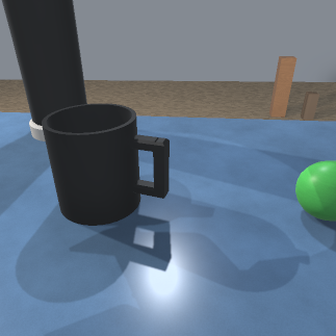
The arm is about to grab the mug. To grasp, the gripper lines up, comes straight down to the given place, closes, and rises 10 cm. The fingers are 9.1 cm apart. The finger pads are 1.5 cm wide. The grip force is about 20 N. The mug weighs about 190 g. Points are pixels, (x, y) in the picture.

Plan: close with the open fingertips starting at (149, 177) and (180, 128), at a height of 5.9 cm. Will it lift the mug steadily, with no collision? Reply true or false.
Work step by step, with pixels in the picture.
Way in: clear.
The fingers overlap it by 1.0 cm from their tips.
Width at the pads: 1.1 cm
Once gripped, the pads press on it head-on.
Weight: about 190 g
Center of mass: (102, 168), 5.4 cm horizontally from the middle of where it's gripped
The pads can hold that.
Answer: true
